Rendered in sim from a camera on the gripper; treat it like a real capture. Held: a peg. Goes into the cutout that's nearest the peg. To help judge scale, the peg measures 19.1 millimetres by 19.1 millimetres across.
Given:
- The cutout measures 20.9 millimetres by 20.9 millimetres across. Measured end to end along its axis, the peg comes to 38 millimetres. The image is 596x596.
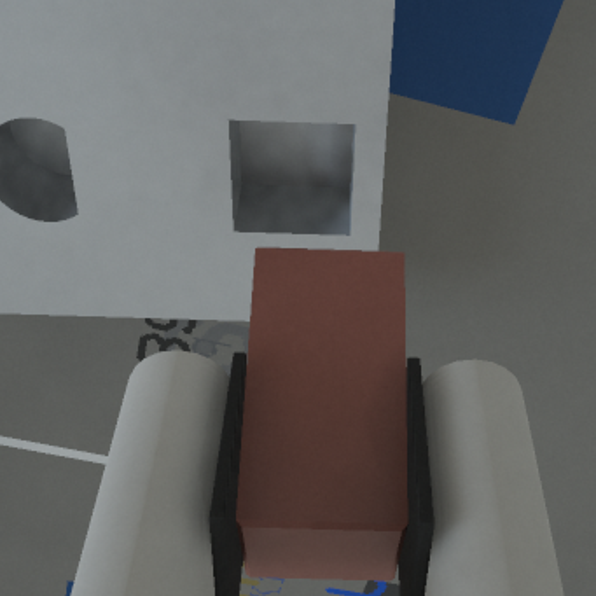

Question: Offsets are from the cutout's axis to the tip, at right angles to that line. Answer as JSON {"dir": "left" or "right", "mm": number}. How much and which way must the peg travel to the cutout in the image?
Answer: {"dir": "left", "mm": 6.6}
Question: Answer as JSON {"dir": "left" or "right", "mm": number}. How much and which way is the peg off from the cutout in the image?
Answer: {"dir": "right", "mm": 6.6}
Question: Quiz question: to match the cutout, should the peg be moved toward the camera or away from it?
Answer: Away from it
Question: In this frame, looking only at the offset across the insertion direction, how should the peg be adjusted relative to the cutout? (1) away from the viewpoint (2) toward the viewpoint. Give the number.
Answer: 1
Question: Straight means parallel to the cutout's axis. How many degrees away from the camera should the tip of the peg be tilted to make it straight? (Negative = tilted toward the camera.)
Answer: 22°
